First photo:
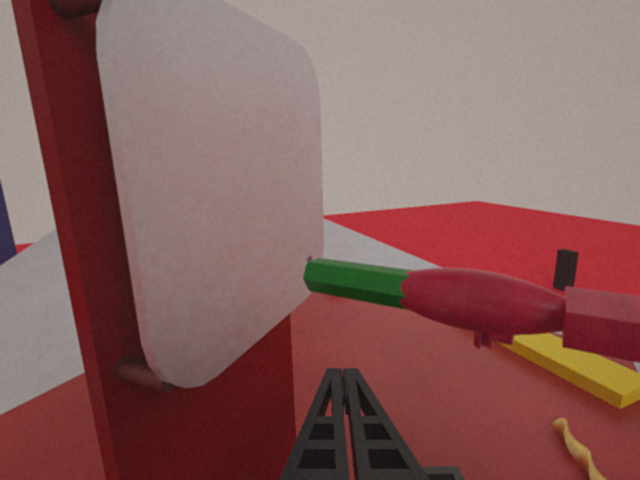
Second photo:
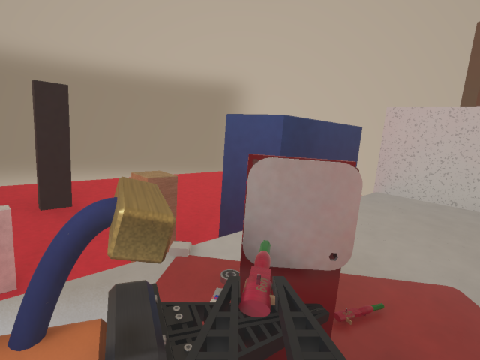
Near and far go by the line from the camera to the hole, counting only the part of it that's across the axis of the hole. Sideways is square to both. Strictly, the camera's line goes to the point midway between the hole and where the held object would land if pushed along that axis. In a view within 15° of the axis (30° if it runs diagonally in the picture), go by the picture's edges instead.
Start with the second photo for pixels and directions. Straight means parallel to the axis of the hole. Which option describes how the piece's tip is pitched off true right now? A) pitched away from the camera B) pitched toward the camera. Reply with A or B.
A

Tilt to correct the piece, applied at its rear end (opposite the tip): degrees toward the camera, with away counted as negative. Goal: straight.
-6°

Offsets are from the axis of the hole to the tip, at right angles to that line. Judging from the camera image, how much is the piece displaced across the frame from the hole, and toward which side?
37.6 mm toward the left

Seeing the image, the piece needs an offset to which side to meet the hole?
The right

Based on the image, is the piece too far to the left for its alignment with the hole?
Yes

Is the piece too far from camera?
No

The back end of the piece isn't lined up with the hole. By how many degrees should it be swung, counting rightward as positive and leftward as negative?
+7°
